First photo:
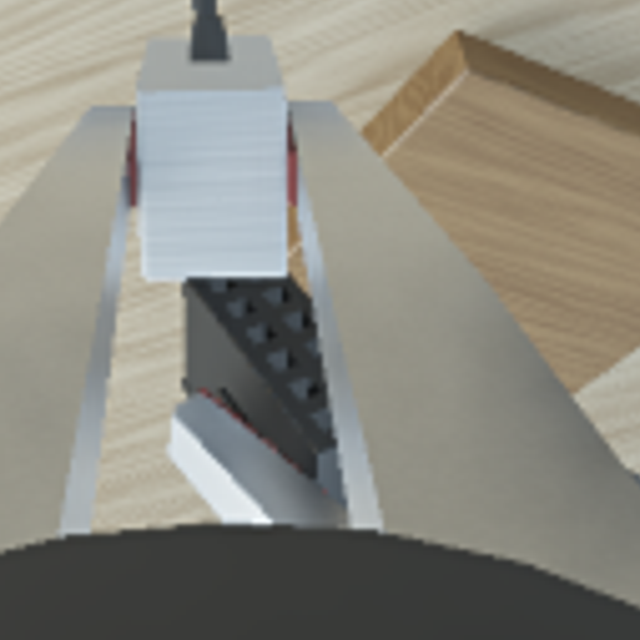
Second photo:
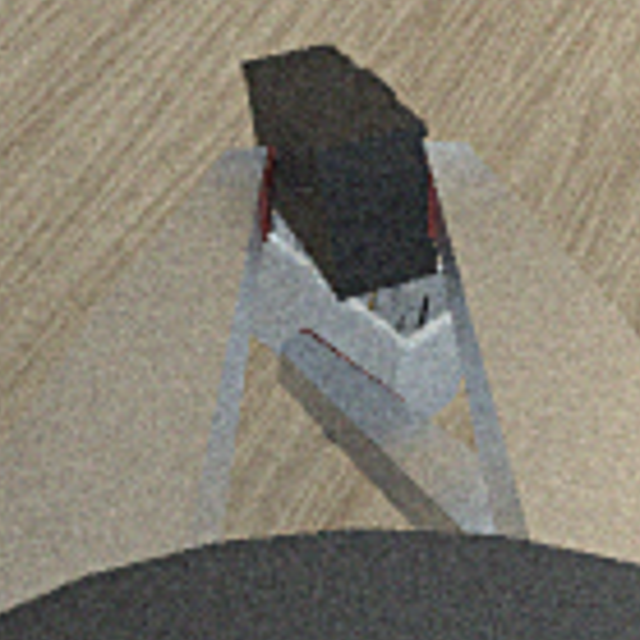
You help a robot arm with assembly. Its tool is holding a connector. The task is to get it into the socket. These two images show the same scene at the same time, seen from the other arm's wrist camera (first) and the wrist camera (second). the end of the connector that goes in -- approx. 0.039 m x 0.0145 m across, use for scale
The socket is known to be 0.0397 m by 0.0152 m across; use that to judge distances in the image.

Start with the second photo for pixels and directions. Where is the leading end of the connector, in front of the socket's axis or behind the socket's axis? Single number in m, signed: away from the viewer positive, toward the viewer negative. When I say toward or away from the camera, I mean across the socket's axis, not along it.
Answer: -0.0123
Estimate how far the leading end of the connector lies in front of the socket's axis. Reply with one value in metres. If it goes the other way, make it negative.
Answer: 0.0123
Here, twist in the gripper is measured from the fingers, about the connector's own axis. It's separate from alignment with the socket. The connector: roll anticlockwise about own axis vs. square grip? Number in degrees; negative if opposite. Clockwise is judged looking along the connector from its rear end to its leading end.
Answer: 18
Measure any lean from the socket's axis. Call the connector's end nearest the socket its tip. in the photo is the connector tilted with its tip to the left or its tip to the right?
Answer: right
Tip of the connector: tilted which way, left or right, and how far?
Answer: 15° to the right
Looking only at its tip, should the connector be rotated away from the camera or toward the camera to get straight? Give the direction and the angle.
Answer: Away from the camera, 13°
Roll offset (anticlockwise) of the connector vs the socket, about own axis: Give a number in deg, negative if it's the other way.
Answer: -26
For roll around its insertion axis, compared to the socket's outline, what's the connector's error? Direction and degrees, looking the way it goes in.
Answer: Clockwise 26°
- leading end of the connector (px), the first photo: (290, 340)
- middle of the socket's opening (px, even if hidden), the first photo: (213, 227)
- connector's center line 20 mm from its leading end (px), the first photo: (287, 444)
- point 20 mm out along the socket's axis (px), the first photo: (216, 361)
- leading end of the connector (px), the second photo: (343, 230)
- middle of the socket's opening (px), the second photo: (349, 246)
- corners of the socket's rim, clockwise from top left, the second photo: (235, 202), (300, 168), (469, 294), (405, 338)
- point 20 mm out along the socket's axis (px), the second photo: (363, 152)
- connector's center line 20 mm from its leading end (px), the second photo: (326, 108)
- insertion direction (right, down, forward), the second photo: [-0.10, 0.81, 0.57]
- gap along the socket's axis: 0.0142 m
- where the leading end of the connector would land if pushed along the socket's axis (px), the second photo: (333, 298)
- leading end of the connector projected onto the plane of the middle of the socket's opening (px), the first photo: (289, 241)
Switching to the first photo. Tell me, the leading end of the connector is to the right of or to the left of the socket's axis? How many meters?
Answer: right, 0.0104 m
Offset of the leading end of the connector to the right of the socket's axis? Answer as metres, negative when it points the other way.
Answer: 0.0104
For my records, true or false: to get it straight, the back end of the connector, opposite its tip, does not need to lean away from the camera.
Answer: True
